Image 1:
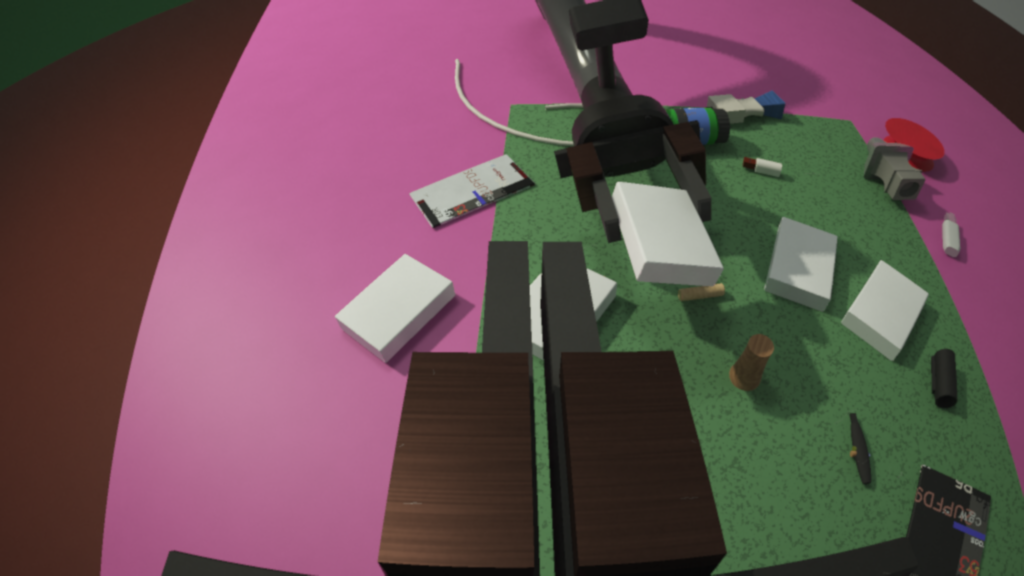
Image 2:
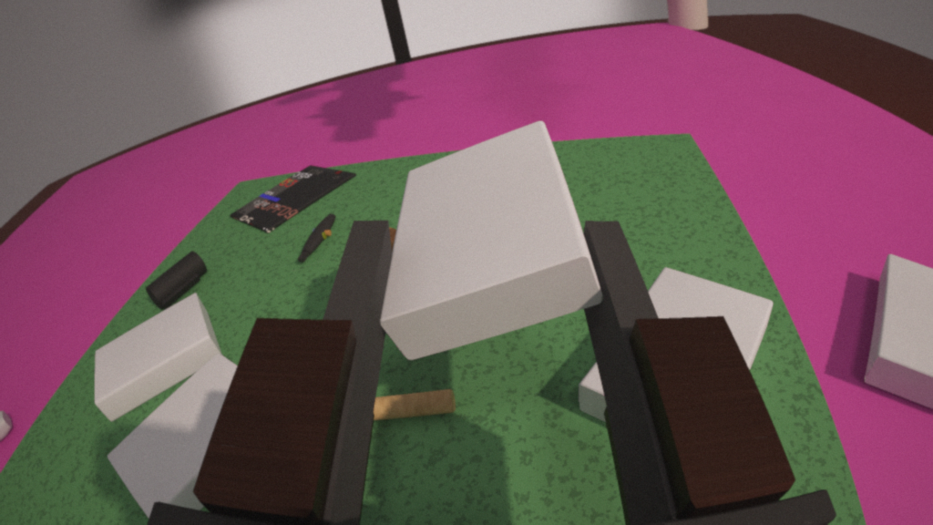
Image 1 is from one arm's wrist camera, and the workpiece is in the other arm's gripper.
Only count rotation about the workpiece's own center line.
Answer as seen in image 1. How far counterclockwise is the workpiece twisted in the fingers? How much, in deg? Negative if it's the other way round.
-23

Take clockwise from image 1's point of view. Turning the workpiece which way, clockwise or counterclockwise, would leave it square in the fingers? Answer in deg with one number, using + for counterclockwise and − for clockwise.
23

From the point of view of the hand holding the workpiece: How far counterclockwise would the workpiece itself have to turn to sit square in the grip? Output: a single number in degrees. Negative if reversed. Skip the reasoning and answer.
-23

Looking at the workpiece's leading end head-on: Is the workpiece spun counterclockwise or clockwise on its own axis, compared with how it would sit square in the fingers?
clockwise
